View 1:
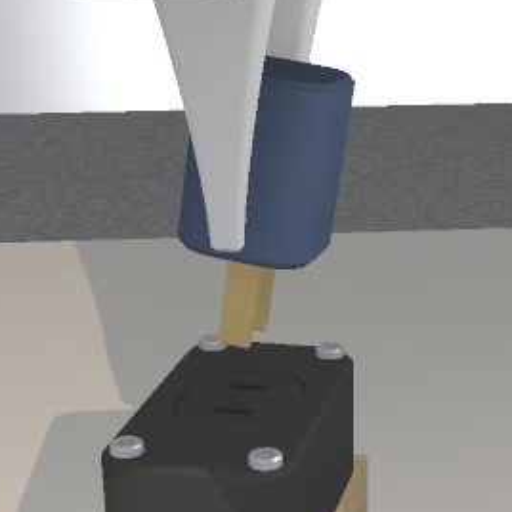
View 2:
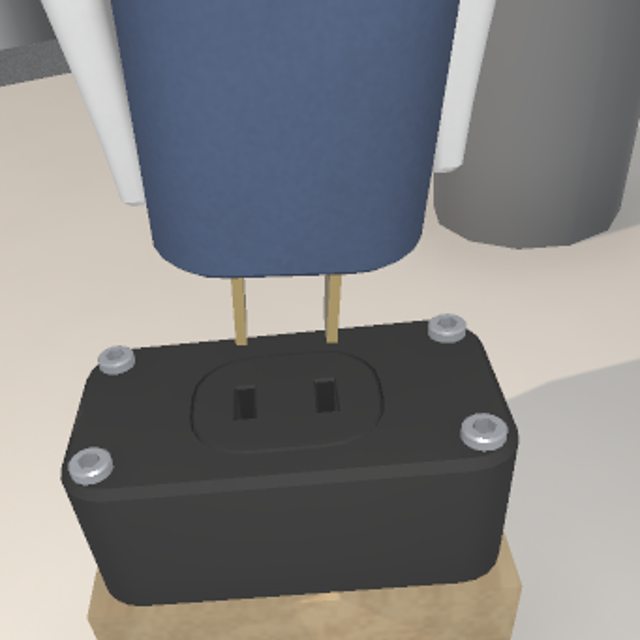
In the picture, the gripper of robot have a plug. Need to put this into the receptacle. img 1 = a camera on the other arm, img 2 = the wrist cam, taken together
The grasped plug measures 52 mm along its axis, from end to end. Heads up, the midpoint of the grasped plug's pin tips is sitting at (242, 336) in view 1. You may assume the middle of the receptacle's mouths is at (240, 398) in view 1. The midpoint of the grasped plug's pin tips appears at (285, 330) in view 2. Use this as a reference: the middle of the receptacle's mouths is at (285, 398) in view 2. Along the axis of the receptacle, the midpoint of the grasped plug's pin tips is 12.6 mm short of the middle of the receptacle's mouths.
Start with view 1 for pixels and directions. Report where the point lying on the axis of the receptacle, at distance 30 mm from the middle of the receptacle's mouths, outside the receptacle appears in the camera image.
(235, 253)
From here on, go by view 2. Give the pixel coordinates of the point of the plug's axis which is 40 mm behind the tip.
(283, 28)
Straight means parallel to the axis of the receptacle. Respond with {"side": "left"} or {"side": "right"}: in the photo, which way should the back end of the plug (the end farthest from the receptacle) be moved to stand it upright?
{"side": "left"}
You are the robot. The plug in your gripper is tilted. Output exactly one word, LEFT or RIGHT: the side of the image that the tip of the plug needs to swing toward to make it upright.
RIGHT
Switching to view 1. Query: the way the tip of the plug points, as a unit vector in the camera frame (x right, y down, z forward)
[-0.15, 0.92, 0.36]
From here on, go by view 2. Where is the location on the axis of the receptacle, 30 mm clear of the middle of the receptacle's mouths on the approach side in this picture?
(264, 215)
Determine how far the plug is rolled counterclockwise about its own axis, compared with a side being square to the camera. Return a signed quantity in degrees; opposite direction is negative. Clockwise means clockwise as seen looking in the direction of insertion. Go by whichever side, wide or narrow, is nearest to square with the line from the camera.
2
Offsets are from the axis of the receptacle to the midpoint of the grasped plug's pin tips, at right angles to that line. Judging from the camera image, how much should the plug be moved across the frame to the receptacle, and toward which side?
1 mm toward the left
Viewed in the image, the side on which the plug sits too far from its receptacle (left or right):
Right
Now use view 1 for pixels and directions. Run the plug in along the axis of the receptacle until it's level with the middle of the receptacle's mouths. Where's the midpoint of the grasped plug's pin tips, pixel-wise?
(244, 396)
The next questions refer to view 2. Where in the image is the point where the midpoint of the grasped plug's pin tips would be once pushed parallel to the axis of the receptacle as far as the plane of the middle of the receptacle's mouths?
(293, 399)
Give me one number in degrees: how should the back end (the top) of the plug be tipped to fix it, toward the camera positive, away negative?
-8°
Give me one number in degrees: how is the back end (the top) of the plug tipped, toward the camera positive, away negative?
+8°
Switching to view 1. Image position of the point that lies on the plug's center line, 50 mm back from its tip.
(277, 79)
